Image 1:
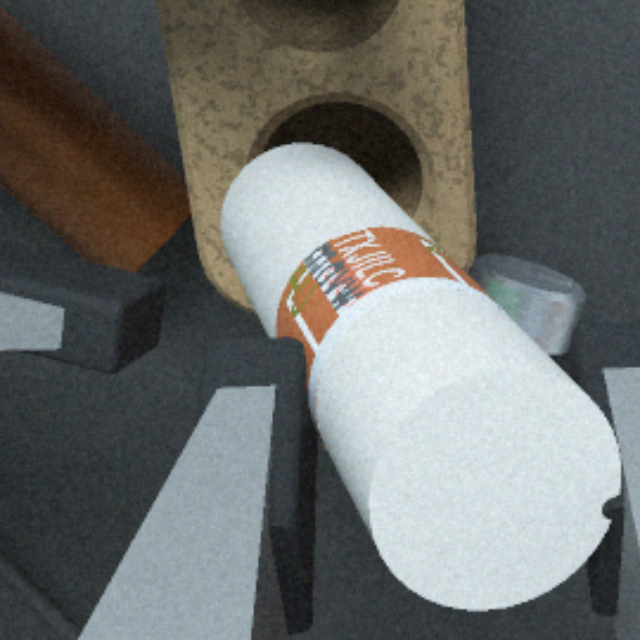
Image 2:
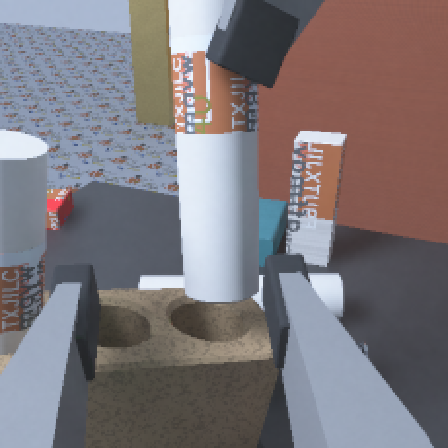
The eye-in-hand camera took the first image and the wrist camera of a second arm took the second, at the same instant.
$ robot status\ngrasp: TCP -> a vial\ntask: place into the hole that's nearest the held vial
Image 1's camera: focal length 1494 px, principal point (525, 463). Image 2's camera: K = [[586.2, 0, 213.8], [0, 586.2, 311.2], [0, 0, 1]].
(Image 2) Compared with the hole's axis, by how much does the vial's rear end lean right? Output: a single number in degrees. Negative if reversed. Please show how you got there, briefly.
Tip at (222, 292)
50 mm back along its center line: (216, 127)
If it were straight, that would be at (254, 134)
The difference has a component of 39.4 px left
At about 3.58 px/mm, that's 39.4 / 3.58 = 11.0 mm
Its rear end leans asin(11.0 / 50) = 13° that way, so its tip points right
Answer: -13

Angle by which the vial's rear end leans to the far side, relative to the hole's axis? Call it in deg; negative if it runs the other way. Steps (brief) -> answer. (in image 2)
If it were straight, the vial would be seen about 62° from end-on
It's seen about 72° from end-on
Its rear end leans 72 - 62 = 10° to the far side, so its tip points to the near side
Answer: +10

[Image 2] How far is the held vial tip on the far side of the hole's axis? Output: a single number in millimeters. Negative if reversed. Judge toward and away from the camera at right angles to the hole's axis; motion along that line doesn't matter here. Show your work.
Image 2: tip at (222, 292), hole at (208, 316)
Image 1: tip at (301, 222), hole at (340, 185)
Let g be the gap along the axis, d the offset away from image 2's camera, and s the offset to the right in image 2
s ≈ 2.7 mm
In image 2 it looks 8.2 mm out along the axis: 0.86 g + 0.51 d = 8.2
In image 1 it looks -5.2 mm across the axis (right is positive): 0.96 d - 0.26 s = -5.2
Solving: g = 12.3 mm, d = -4.7 mm
Answer: -4.7

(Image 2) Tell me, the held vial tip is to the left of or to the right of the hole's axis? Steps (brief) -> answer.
Tip at (222, 292), hole at (208, 316)
Gap along the axis ≈ 12.4 mm
Pushed straight in, it lands at (215, 325)
Its miss has a component of 8.1 px right
Scale that way ≈ 3.03 px/mm
Offset = 8.1 / 3.03 = 2.7 mm
Answer: right
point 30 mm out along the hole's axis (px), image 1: (334, 269)
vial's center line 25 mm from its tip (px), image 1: (335, 269)
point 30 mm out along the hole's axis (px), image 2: (225, 234)
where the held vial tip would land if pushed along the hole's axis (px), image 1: (305, 190)
